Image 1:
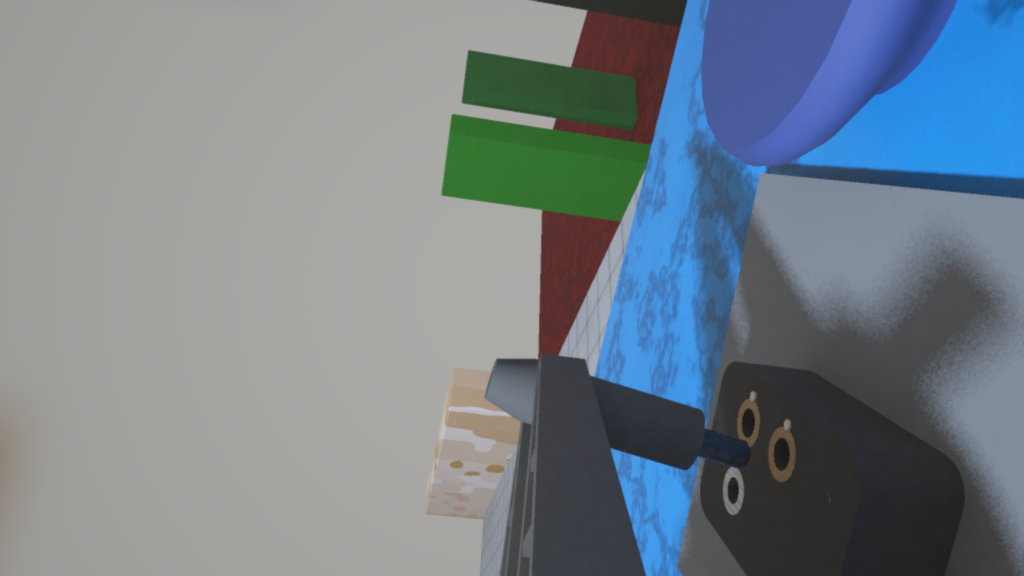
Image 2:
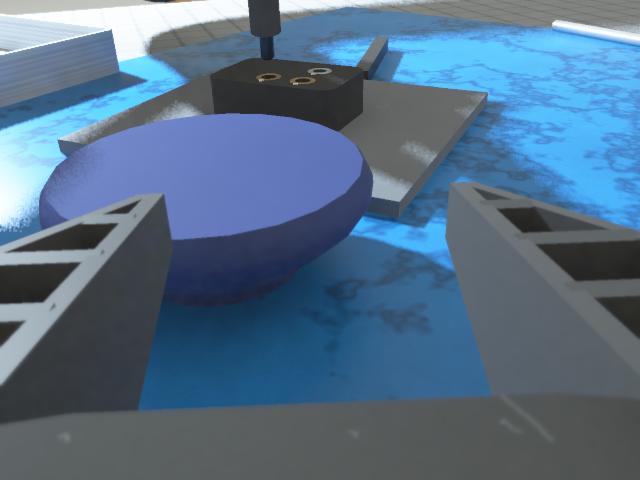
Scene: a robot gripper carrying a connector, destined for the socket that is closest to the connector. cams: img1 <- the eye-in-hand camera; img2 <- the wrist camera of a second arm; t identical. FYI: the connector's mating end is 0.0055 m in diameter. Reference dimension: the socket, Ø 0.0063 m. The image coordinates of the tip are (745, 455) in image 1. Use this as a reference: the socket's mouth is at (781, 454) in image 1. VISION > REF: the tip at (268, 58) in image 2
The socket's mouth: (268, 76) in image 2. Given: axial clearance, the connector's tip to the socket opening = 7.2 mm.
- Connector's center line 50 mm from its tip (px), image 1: (493, 379)
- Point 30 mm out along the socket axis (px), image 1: (629, 437)
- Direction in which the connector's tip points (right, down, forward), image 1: [0.95, 0.30, 0.06]
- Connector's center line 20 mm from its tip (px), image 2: (263, 8)
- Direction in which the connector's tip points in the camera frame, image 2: [0.02, 0.76, 0.65]
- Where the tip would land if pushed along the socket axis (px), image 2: (269, 76)
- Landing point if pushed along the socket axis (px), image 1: (781, 459)
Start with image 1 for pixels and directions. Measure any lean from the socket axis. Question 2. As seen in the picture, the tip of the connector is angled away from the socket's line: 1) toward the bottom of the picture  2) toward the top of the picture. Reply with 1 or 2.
1
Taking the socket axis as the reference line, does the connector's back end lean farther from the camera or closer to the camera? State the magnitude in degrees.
Farther, 0.9°
